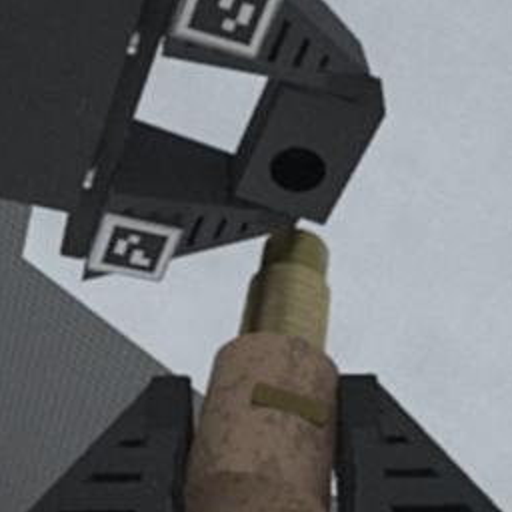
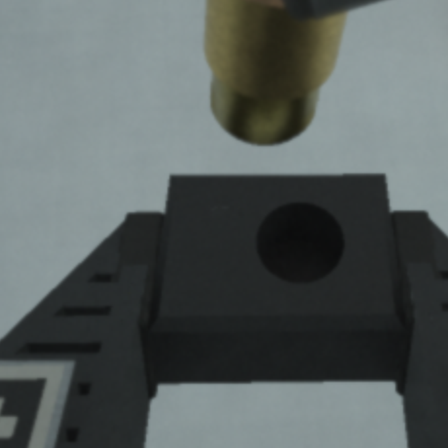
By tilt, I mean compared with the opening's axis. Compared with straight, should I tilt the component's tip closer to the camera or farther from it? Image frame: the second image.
Closer to the camera.
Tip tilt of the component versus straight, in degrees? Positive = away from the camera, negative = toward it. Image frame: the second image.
+3°
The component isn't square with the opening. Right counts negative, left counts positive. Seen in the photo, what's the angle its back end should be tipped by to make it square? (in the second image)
6°
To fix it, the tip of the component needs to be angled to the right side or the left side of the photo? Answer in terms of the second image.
It needs to be angled to the right side.
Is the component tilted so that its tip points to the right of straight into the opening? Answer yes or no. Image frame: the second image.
no
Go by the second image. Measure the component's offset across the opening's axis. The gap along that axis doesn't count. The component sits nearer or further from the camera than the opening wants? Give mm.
Nearer, 1.4 mm.
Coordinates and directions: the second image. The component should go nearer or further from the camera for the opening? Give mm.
Further, 1.4 mm.
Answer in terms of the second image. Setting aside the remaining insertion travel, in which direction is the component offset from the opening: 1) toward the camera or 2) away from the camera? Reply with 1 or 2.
1
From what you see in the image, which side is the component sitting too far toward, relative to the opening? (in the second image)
The left
